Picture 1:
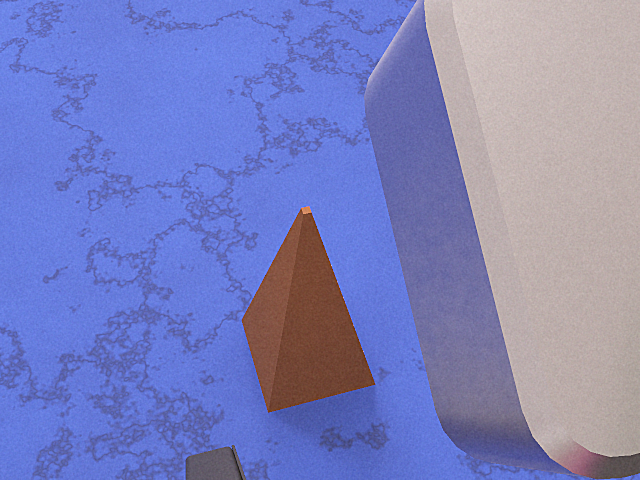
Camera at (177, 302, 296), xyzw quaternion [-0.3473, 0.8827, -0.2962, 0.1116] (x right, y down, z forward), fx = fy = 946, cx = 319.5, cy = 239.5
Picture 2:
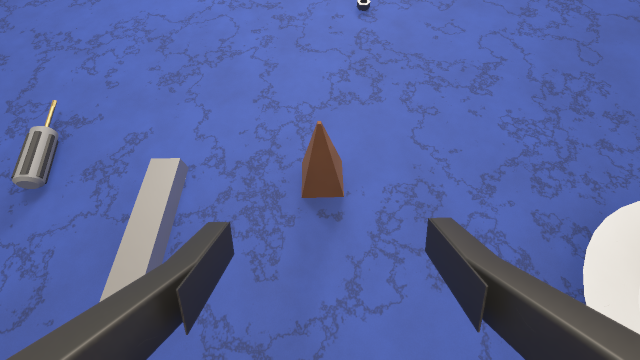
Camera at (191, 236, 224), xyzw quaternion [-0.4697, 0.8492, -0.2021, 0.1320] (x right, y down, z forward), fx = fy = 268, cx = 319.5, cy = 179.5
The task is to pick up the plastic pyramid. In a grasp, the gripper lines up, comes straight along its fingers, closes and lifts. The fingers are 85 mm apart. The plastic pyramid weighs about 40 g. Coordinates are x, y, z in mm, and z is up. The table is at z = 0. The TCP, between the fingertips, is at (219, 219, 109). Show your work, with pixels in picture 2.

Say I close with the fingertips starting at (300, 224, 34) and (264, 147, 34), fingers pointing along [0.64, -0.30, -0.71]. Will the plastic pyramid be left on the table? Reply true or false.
Open fingertips: (269, 181) and (373, 169)
Their height above the table: 34 mm
Way in: clear.
The fingers overlap it by 2 mm from their tips.
They meet a corner or a slope.
That's too steep for friction to hold.
Answer: true
